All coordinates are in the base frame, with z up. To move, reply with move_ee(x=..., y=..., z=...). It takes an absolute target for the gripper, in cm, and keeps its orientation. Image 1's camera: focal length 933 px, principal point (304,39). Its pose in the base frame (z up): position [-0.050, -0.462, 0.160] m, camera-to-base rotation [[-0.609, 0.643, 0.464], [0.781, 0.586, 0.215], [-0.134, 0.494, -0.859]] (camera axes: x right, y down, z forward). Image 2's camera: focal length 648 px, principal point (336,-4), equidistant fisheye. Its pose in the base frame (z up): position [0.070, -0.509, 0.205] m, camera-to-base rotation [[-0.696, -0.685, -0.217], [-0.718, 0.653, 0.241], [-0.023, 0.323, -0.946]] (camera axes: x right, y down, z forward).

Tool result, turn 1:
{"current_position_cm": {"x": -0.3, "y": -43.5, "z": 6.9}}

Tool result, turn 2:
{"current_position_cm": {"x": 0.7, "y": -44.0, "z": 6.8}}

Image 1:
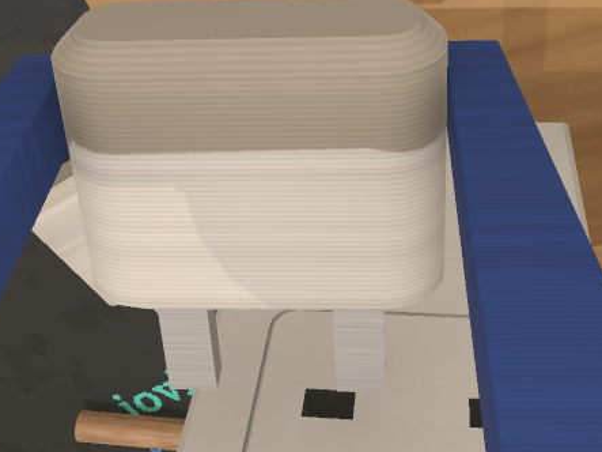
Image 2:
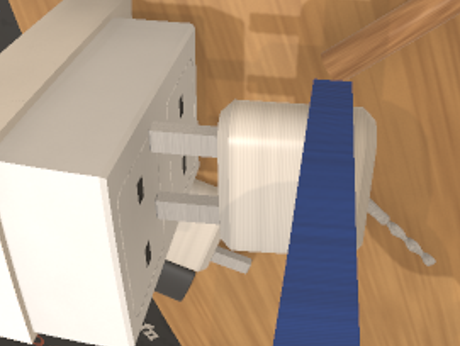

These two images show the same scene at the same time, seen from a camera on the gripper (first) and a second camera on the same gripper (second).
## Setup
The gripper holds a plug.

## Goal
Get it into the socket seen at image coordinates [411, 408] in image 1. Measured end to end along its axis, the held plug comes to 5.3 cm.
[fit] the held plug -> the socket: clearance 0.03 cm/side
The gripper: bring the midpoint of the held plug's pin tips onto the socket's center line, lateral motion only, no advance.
move_ee(x=-0.5, y=-42.7, z=6.8)
